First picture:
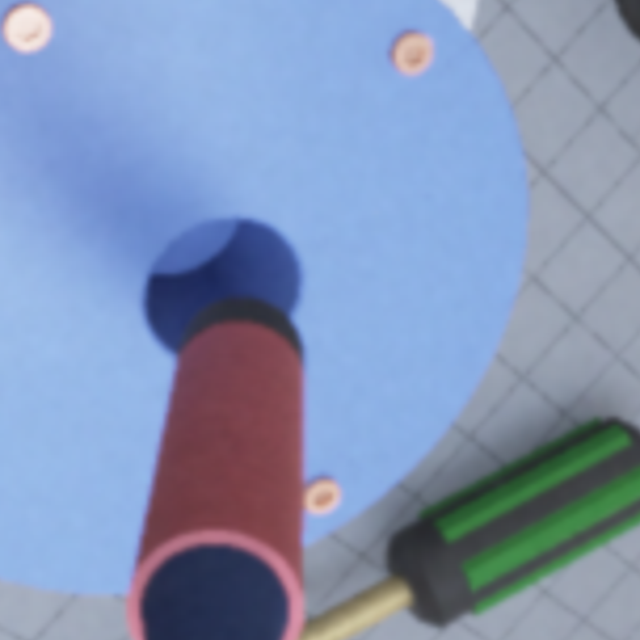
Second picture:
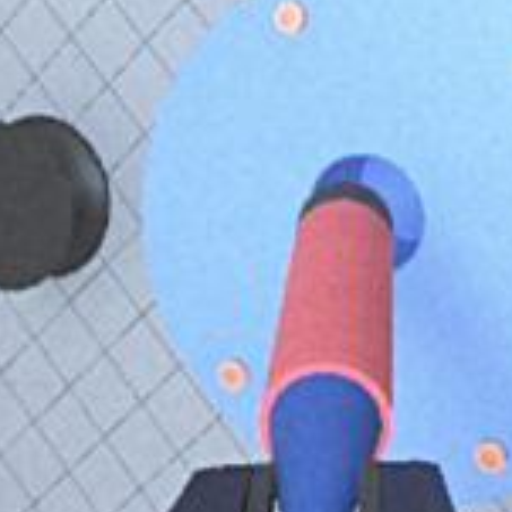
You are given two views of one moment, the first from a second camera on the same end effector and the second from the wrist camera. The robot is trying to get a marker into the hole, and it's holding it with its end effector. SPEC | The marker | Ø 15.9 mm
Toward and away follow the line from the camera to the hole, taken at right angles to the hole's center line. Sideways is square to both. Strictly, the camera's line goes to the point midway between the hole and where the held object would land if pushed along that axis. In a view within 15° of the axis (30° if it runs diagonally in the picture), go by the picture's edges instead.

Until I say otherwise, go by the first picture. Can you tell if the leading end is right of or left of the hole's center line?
Left
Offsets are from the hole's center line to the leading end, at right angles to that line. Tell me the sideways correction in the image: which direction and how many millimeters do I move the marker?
Right, 2 mm
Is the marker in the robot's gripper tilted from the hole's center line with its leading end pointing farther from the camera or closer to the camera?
Farther
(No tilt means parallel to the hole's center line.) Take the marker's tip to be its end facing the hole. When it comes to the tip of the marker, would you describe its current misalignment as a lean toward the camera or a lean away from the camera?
Away
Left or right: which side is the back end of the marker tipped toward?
Left
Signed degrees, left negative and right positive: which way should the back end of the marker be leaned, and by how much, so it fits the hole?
+13°
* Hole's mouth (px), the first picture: (224, 293)
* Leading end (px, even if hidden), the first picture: (242, 353)
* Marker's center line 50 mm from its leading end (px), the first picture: (222, 544)
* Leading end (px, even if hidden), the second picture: (345, 224)
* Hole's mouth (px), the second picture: (364, 216)
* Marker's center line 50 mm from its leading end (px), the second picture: (330, 372)
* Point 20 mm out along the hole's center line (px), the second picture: (320, 242)
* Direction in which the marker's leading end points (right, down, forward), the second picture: [-0.02, -0.27, 0.96]
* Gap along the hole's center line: 13 mm
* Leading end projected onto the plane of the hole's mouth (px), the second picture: (372, 208)
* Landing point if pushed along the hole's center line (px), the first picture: (213, 305)
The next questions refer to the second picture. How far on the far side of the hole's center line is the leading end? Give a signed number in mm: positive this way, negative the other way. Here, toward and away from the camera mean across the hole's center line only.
-2
